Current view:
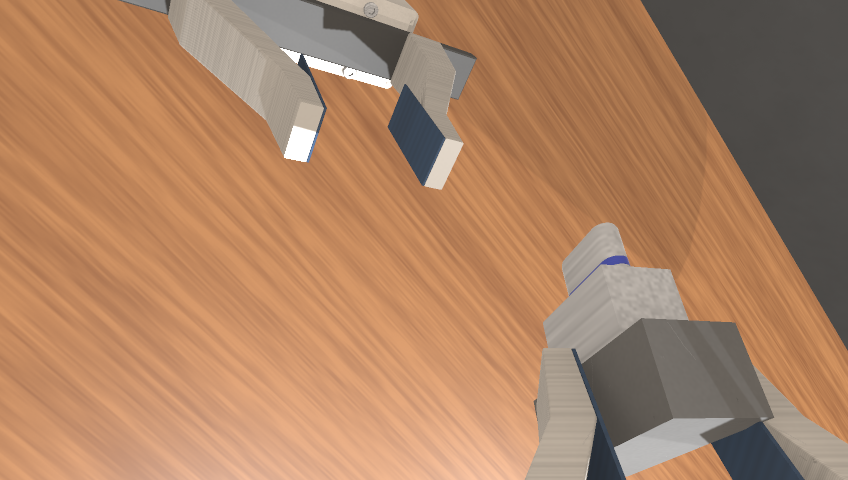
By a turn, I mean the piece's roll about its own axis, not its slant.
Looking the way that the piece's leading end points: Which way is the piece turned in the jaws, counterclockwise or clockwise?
clockwise
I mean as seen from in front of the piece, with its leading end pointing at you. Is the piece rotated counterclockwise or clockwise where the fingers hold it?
counterclockwise
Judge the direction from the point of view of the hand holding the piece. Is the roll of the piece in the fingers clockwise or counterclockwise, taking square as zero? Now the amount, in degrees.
16 deg clockwise
